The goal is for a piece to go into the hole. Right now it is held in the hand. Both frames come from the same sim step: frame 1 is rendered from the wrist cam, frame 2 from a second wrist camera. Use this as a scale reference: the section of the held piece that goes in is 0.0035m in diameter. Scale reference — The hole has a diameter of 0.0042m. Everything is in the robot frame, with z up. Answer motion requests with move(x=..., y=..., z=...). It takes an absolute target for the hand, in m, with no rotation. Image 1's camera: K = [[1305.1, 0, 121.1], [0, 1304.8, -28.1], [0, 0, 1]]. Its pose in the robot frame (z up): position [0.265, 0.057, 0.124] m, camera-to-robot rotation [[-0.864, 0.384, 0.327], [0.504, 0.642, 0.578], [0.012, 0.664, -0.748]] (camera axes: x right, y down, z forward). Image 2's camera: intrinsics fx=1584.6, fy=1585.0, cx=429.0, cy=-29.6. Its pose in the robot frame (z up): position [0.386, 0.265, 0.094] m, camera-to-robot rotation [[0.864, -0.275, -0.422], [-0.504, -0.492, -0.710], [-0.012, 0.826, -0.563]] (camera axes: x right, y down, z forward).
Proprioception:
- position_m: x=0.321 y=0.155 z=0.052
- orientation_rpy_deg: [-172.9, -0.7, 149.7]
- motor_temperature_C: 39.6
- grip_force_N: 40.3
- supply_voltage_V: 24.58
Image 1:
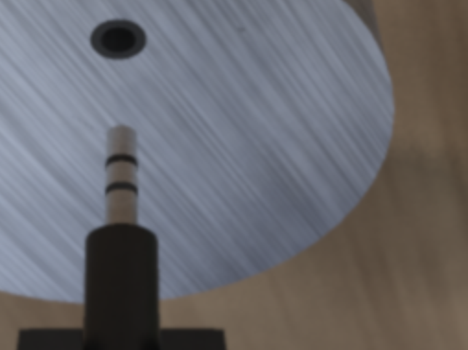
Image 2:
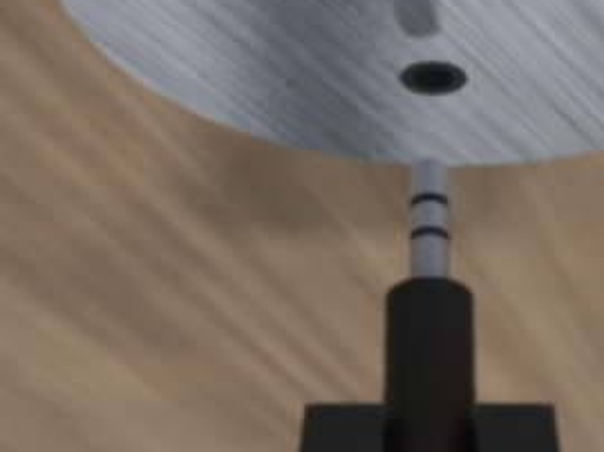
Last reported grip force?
40.3 N
